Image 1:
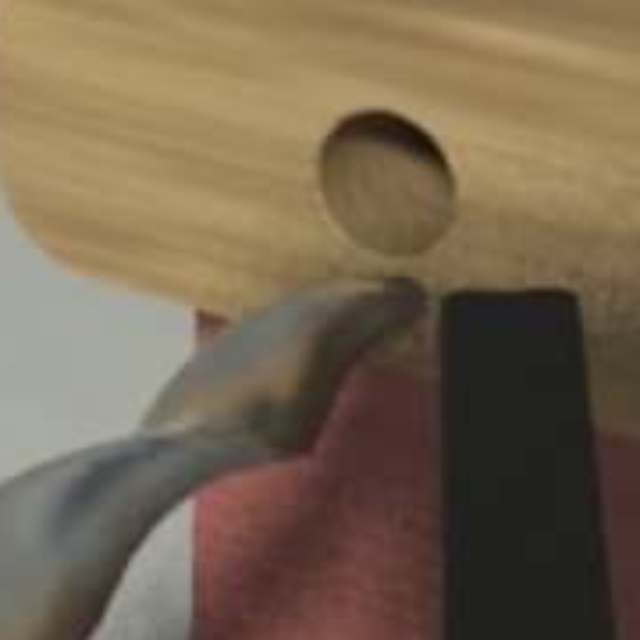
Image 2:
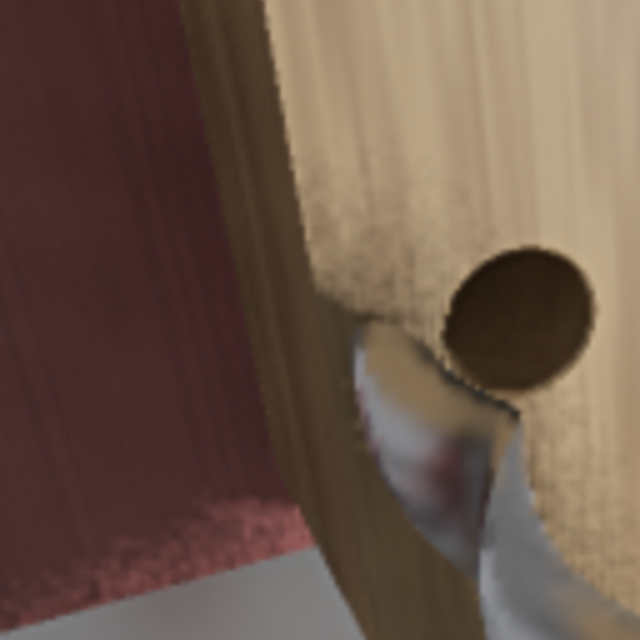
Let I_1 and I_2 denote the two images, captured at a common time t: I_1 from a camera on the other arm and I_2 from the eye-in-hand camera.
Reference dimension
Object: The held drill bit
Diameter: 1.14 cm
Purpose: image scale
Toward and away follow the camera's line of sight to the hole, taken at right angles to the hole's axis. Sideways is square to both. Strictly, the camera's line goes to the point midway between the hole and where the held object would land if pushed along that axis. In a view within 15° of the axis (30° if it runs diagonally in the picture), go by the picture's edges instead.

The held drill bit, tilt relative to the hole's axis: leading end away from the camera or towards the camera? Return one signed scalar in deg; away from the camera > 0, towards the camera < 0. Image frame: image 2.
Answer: 0
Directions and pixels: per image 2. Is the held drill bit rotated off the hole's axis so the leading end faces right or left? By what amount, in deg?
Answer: 0 degrees
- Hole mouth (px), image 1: (383, 186)
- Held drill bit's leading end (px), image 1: (371, 309)
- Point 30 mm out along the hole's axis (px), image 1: (172, 327)
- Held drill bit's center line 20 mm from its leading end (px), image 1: (241, 410)
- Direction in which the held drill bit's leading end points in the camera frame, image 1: [0.47, -0.32, 0.82]
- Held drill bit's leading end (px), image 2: (405, 370)
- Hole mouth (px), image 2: (519, 325)
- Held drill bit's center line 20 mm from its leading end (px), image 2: (491, 510)
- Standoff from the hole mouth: 2 mm
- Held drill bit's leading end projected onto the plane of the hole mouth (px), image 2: (399, 360)
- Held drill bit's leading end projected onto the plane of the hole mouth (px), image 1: (380, 302)
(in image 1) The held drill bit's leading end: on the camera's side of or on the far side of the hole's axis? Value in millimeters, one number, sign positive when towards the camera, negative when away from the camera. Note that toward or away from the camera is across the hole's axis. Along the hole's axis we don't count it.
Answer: -7
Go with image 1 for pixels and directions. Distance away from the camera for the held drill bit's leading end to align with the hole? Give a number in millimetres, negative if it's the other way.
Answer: -7
